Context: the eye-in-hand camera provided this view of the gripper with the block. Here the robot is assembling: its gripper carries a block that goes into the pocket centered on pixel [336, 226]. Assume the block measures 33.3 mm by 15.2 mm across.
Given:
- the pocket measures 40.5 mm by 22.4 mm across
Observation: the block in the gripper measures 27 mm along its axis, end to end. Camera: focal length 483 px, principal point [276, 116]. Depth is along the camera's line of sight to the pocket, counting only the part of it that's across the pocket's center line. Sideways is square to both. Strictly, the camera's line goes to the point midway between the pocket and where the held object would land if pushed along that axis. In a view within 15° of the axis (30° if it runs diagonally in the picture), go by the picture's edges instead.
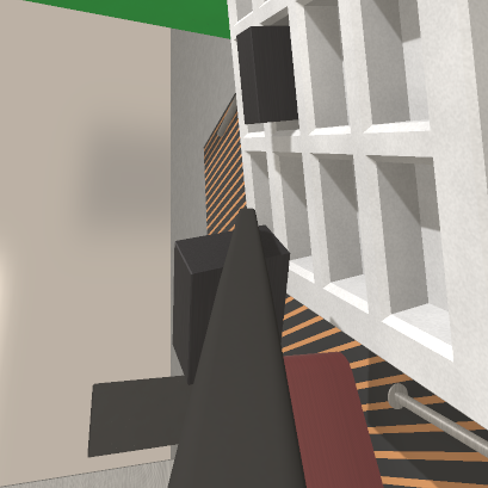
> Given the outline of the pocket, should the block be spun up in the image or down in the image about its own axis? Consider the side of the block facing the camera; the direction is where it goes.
Up
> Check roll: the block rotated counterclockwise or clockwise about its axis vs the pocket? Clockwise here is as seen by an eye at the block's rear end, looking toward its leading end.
Clockwise
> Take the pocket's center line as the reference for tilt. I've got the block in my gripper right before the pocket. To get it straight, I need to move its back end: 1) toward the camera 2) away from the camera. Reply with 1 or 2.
2
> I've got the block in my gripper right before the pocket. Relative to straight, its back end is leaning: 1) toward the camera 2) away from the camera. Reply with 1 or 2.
1
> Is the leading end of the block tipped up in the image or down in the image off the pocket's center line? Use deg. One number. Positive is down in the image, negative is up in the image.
0.0
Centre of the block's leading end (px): [273, 289]
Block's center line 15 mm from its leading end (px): [223, 301]
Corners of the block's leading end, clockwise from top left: [266, 224], [291, 252], [280, 355], [258, 320]
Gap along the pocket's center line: 22.5 mm
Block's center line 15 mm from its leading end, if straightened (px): [222, 301]
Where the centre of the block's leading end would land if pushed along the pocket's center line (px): [341, 272]
